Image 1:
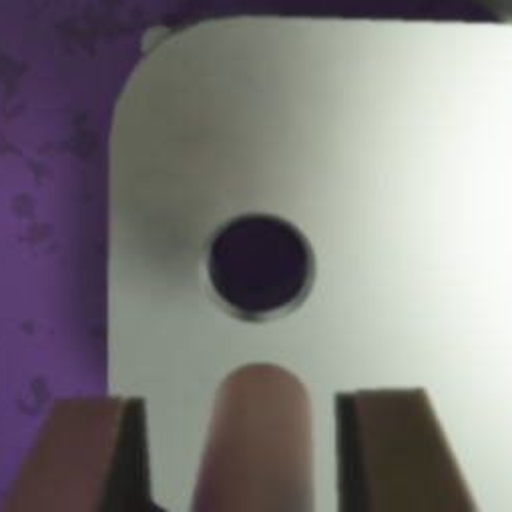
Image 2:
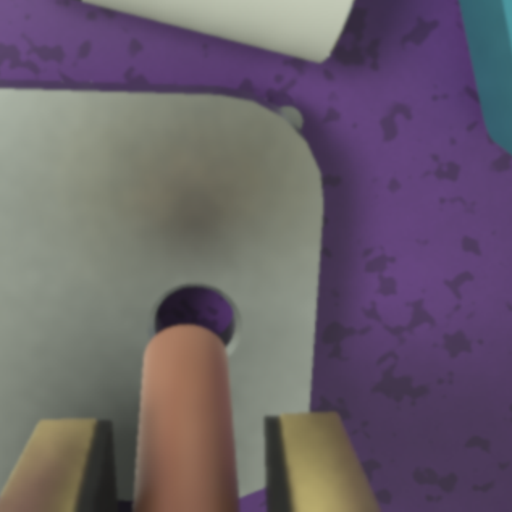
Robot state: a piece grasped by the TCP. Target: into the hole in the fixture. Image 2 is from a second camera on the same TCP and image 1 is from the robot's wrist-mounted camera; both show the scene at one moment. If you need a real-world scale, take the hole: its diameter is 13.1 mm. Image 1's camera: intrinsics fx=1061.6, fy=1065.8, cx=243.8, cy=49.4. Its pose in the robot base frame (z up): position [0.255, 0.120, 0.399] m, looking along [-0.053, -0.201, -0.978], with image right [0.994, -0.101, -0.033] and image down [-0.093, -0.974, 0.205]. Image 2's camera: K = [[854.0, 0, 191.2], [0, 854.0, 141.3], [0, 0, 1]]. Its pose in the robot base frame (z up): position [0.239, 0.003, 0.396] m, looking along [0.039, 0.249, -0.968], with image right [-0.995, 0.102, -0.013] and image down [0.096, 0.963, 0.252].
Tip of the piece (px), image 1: (261, 412)
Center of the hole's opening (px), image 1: (257, 268)
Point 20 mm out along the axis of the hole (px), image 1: (253, 342)
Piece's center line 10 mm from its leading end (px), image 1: (257, 455)
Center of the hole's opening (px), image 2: (194, 326)
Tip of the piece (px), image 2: (186, 360)
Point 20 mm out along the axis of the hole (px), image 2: (193, 394)
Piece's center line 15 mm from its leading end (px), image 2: (186, 440)
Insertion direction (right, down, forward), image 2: [0.01, -0.25, 0.97]
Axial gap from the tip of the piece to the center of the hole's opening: 22.9 mm
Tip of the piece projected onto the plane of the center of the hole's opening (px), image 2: (188, 288)
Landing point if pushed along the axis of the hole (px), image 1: (264, 317)

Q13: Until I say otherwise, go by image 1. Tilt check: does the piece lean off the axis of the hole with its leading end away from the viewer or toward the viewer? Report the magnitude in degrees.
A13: 7° away

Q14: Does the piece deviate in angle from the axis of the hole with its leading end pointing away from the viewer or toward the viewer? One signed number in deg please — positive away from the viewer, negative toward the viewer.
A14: 7

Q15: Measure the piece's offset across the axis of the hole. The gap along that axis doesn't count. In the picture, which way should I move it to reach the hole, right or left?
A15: left

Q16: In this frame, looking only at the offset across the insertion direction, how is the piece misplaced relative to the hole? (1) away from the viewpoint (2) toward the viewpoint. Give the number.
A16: 1

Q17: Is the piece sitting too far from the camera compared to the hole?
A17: Yes

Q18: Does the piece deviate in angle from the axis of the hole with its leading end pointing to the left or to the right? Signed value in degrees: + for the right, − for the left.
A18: 1

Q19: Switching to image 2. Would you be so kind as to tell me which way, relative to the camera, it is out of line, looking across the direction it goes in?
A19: Toward the camera

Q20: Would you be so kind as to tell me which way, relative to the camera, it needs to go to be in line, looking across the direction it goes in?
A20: Away from the camera
